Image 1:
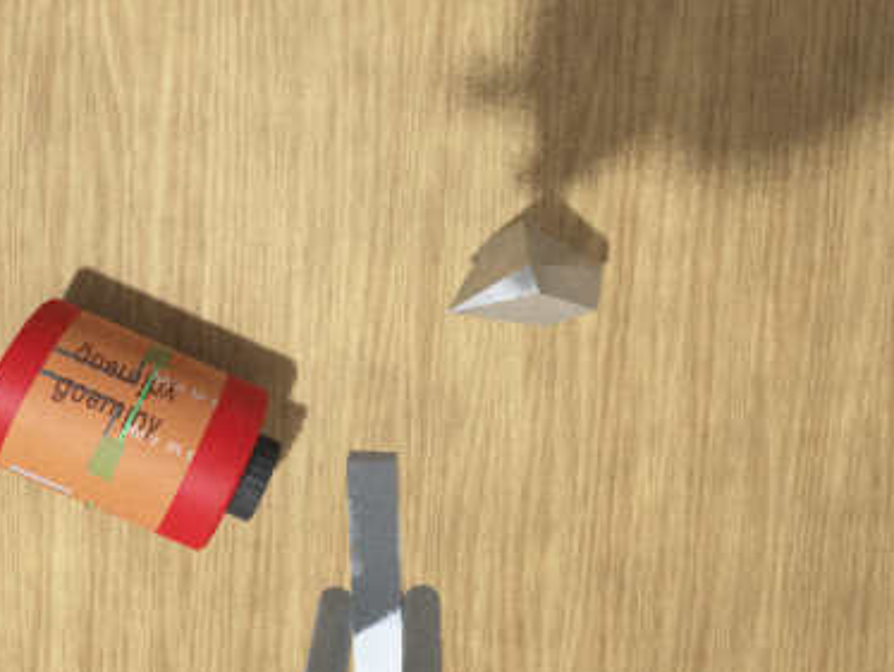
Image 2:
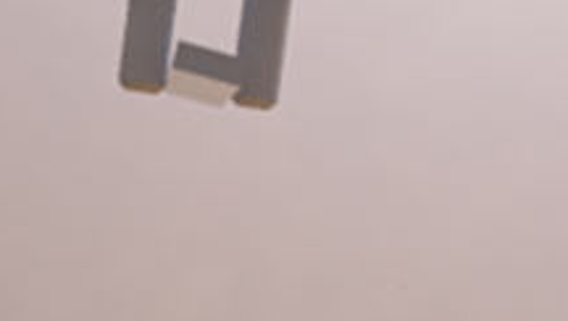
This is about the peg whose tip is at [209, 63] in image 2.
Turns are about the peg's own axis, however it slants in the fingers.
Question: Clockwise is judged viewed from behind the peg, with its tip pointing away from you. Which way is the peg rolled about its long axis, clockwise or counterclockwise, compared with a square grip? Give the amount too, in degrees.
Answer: 8° counterclockwise
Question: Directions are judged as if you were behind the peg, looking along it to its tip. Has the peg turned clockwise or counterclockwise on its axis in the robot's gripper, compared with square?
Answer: Counterclockwise
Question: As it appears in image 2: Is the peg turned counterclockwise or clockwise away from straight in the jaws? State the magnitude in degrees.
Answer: 8° clockwise
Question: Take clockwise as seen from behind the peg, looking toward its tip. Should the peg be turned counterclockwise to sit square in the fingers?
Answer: No
